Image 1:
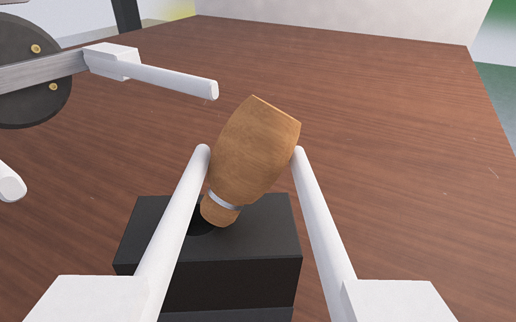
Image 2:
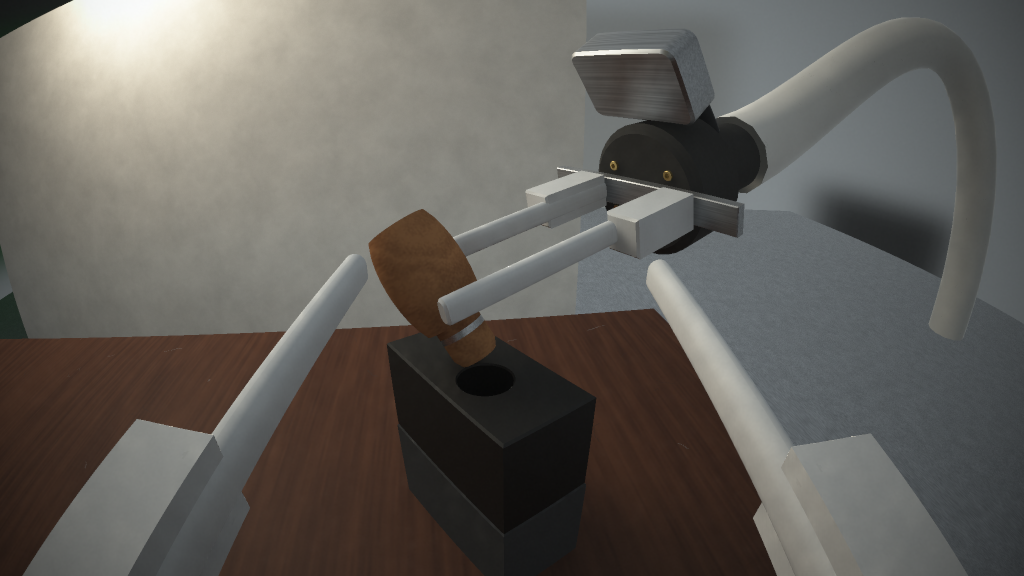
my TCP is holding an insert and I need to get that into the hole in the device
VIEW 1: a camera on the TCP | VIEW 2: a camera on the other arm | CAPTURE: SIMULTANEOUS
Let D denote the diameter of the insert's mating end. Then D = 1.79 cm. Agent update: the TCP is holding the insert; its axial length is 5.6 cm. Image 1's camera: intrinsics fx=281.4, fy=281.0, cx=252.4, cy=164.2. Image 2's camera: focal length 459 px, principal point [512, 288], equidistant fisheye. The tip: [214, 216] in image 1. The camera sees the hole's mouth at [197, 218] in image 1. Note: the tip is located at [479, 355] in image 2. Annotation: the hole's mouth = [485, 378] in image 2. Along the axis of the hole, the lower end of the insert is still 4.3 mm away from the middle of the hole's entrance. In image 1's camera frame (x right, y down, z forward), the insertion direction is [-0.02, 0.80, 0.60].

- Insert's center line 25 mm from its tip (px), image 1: [240, 171]
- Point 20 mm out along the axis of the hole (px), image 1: [192, 186]
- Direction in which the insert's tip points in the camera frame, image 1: [-0.49, 0.84, 0.24]
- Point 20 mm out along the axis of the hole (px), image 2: [484, 329]
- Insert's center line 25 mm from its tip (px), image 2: [442, 299]
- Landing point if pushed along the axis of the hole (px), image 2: [479, 365]
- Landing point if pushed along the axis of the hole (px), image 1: [215, 223]
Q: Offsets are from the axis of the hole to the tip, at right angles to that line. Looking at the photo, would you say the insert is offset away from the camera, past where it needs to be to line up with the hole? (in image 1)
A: No
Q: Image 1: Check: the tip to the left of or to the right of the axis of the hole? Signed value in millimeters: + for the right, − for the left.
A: 8.0
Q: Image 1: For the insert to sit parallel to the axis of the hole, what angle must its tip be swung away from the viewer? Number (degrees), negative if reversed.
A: 14.1
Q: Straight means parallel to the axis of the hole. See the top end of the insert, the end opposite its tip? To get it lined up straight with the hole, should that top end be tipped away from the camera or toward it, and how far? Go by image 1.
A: Toward the camera, 14.1 degrees.
